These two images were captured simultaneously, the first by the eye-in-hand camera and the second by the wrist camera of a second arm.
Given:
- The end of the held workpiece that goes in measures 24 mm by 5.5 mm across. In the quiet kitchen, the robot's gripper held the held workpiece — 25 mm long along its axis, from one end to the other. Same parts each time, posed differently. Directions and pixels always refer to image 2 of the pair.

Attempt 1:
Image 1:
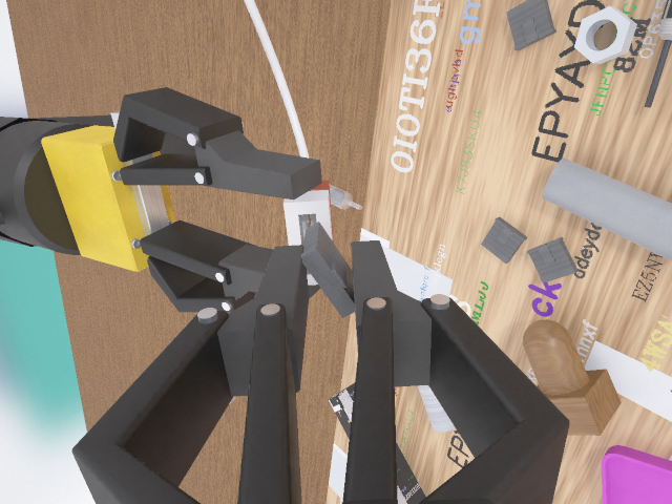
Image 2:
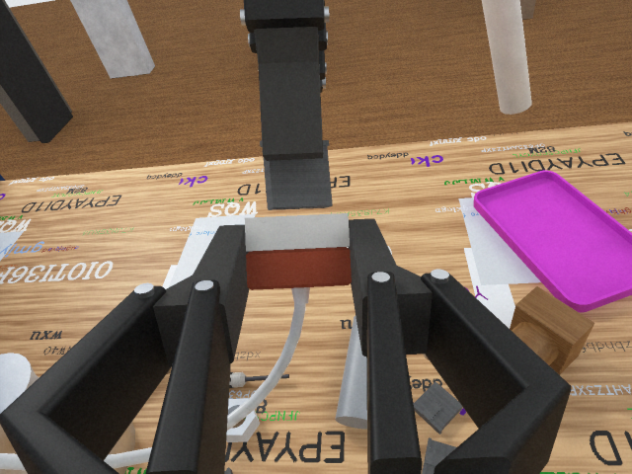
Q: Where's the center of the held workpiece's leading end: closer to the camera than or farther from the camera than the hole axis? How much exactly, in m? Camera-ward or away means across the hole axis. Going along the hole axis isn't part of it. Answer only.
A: Farther, 0.007 m

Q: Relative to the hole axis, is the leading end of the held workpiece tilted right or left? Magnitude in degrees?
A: Right, 2°
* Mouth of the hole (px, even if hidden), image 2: (297, 217)

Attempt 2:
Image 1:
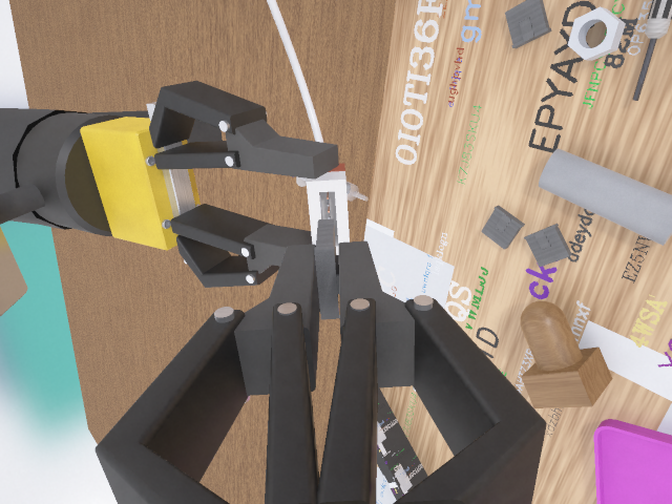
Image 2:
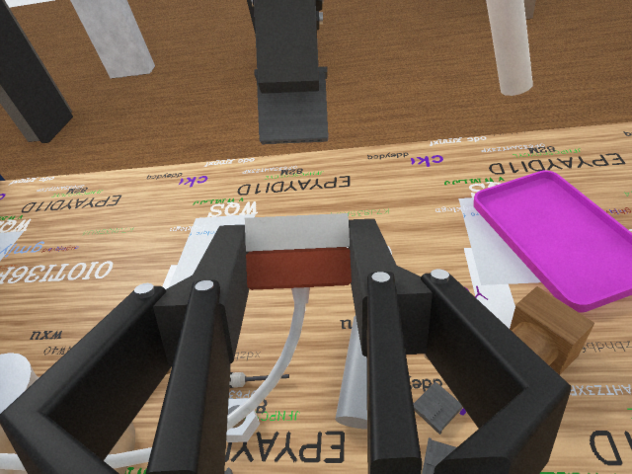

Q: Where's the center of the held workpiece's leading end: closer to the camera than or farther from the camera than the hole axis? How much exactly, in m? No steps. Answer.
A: 0.000 m

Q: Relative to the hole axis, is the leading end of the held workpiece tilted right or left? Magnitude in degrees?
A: 0°
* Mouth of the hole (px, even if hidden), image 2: (297, 217)

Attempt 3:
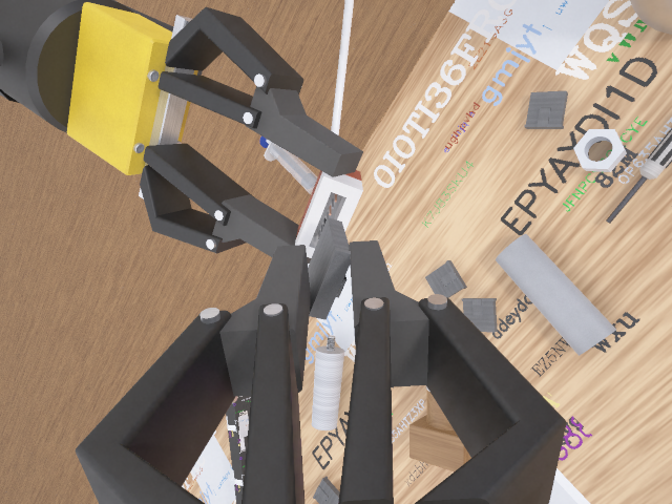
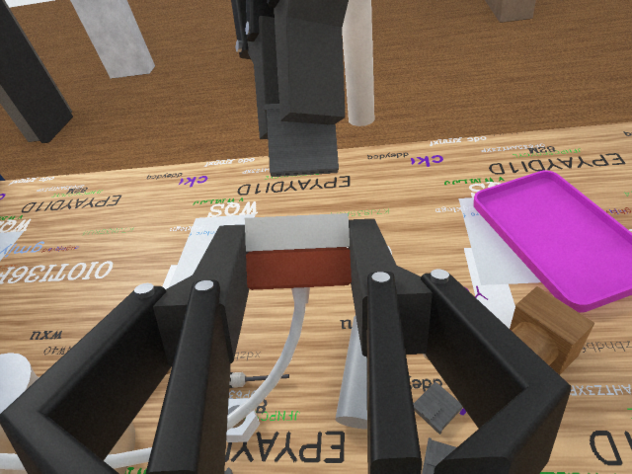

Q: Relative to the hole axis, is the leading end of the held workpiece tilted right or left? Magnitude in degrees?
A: Right, 1°
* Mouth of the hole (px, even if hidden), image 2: (297, 217)

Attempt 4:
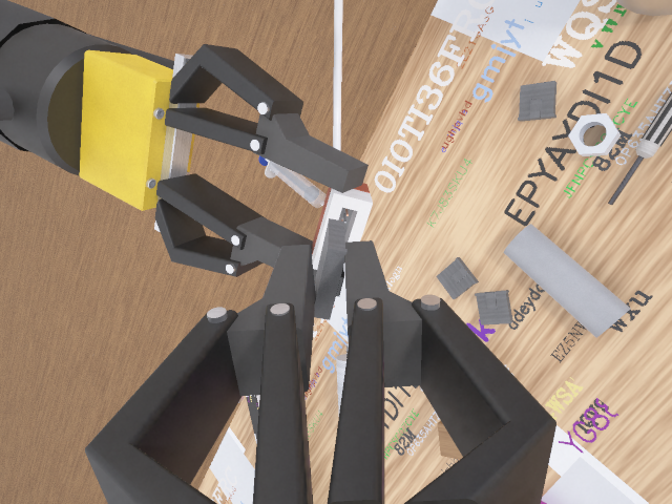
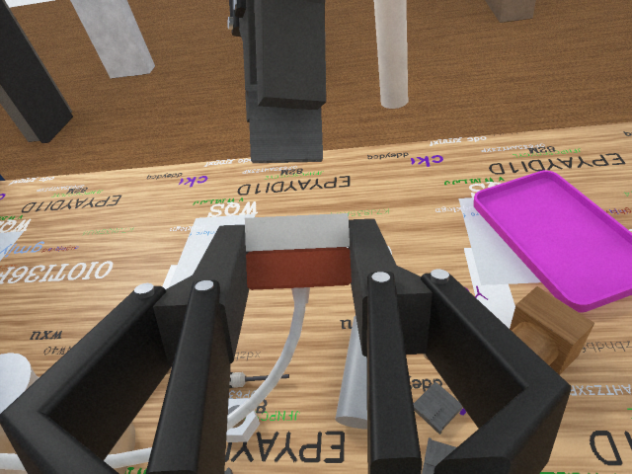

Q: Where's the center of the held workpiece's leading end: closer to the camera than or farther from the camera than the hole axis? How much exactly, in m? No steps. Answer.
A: Closer, 0.006 m

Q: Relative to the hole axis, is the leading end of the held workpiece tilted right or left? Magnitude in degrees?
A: 0°
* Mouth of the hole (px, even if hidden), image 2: (297, 217)
